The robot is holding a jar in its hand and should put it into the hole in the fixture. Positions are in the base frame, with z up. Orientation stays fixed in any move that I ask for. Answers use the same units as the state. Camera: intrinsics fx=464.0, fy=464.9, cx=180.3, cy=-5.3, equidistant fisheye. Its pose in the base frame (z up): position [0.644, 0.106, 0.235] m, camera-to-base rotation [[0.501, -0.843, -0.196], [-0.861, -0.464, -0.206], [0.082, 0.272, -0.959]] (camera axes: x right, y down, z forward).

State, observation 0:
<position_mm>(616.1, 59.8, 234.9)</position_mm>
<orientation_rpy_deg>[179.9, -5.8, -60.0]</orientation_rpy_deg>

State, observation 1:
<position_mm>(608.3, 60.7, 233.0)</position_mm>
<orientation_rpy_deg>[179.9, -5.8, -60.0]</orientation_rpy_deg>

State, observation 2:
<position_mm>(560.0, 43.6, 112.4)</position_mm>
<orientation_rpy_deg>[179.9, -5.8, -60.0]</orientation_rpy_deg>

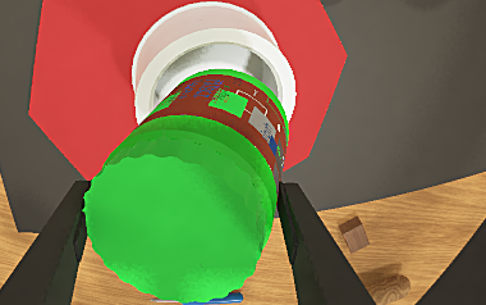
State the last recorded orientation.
[179.9, -5.8, -60.0]
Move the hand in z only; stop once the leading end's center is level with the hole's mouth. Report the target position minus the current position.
(0.0, 0.0, -20.8)
